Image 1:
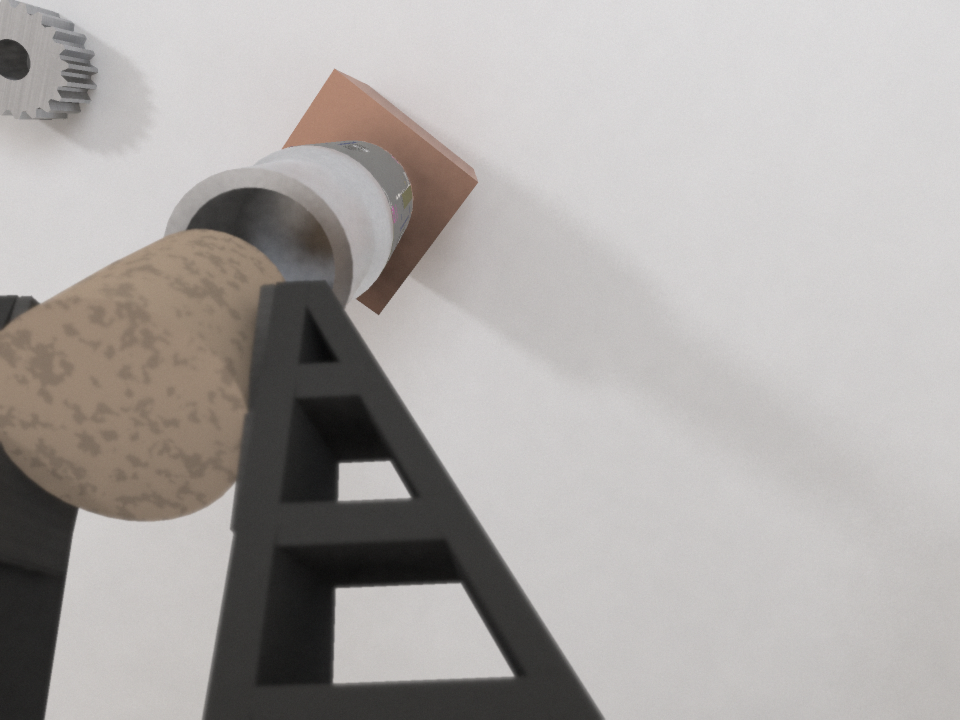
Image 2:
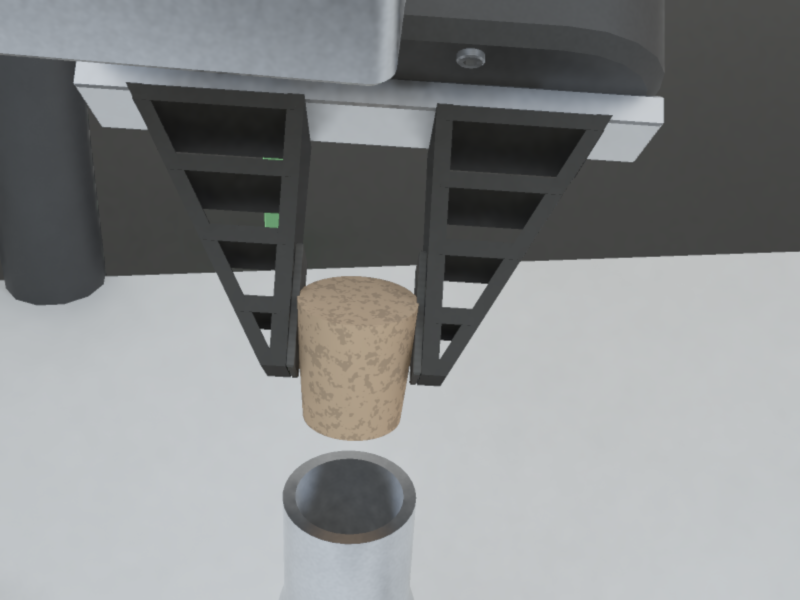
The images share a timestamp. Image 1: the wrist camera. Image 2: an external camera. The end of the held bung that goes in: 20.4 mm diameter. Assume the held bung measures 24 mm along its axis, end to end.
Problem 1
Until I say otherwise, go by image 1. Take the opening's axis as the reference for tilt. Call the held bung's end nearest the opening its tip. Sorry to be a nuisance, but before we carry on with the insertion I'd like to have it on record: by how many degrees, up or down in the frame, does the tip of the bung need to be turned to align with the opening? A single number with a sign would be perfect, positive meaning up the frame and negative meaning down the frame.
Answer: -8.5°
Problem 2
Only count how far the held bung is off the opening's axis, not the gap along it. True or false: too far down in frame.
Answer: True
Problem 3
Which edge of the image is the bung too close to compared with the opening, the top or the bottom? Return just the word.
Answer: bottom
